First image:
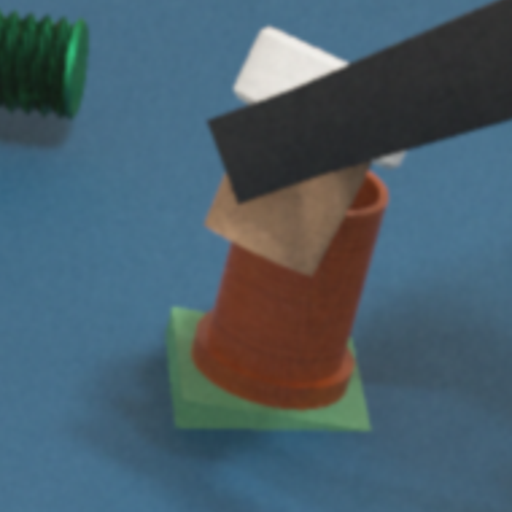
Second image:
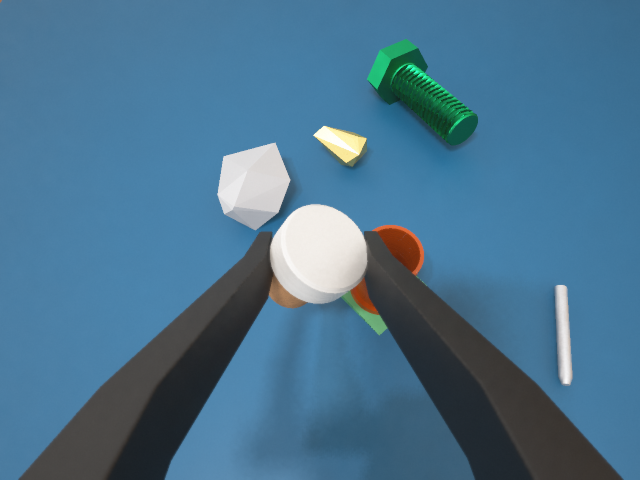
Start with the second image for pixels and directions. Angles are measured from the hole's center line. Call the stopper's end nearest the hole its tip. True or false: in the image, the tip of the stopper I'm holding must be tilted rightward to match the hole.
True
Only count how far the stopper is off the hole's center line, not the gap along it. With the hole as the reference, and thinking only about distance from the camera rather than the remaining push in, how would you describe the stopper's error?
Closer to the camera than the target
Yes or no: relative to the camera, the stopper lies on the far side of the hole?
No
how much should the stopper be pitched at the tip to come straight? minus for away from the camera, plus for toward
-5°
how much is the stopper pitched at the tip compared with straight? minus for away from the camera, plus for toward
+5°
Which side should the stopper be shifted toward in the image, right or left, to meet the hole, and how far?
Right, 35 mm
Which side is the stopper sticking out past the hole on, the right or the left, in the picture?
left
